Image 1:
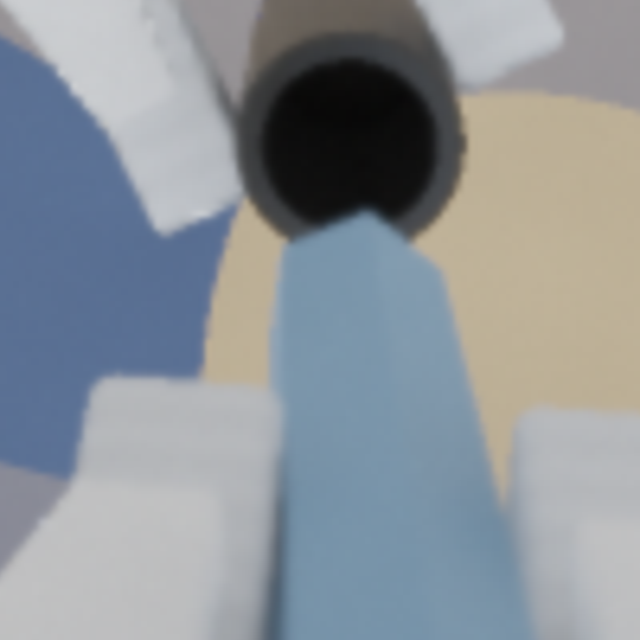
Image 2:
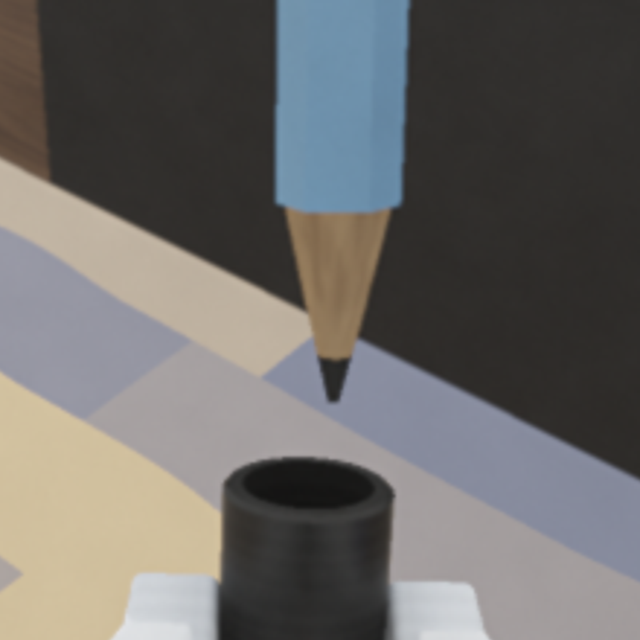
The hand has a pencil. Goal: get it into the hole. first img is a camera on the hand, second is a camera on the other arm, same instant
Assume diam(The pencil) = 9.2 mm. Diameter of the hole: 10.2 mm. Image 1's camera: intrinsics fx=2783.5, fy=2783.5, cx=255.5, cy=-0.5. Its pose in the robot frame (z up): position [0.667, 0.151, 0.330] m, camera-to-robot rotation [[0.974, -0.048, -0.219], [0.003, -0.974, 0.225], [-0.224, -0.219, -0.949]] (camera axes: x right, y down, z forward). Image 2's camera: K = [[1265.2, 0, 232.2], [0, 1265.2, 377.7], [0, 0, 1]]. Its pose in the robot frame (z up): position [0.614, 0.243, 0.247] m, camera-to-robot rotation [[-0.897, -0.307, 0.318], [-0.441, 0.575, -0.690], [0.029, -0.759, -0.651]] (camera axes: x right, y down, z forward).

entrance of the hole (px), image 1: (349, 146)
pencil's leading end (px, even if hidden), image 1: (347, 234)
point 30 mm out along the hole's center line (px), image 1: (352, 279)
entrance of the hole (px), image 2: (308, 484)
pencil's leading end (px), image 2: (333, 401)
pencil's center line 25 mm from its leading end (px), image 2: (341, 71)
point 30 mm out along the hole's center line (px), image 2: (326, 82)
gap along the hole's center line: 6 mm
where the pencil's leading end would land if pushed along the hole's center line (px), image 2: (329, 470)
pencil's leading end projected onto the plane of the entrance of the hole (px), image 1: (347, 211)

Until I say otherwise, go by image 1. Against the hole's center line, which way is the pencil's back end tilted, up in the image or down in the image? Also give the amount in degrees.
up, 1.0°

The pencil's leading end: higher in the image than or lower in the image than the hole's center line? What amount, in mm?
lower, 4 mm

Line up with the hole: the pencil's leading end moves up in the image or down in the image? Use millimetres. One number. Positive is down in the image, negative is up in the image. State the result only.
-4

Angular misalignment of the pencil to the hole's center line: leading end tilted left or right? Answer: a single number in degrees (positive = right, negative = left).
-1.2
